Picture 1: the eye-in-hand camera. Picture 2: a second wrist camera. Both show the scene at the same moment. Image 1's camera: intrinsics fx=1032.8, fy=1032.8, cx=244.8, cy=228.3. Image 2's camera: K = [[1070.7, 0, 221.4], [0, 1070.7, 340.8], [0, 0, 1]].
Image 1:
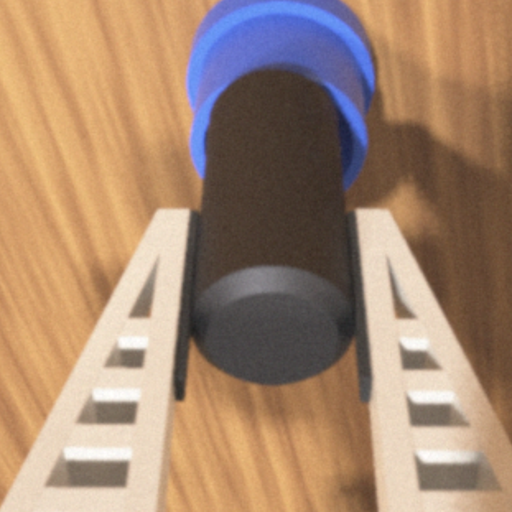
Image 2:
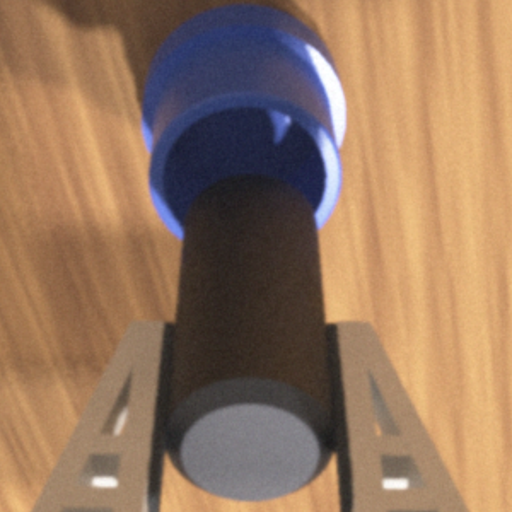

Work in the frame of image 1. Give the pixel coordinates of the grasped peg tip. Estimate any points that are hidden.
(272, 118)
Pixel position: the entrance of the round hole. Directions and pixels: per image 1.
(278, 148)
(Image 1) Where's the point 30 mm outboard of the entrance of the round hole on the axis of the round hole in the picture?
(274, 279)
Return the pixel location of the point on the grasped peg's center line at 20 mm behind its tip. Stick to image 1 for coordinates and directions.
(272, 200)
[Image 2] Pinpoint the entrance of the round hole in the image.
(244, 182)
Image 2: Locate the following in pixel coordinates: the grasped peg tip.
(250, 224)
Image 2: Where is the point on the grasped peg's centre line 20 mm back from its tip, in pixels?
(250, 309)
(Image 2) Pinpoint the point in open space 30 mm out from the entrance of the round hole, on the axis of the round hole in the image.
(248, 310)
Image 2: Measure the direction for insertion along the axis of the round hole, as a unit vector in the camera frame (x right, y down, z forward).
[0.00, -0.63, 0.78]
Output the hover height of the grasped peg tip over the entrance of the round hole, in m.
0.001
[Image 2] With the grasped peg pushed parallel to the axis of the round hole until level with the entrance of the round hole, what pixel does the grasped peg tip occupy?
(250, 220)
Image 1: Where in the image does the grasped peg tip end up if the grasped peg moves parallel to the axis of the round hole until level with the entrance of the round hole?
(273, 113)
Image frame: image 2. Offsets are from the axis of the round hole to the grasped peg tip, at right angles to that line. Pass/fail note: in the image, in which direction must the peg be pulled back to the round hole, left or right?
Left
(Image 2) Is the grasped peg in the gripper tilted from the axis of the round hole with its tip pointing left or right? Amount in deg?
1° right
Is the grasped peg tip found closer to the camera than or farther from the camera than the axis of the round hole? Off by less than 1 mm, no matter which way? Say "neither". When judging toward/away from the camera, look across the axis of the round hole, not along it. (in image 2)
Farther
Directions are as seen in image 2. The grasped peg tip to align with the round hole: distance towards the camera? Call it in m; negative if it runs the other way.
0.006
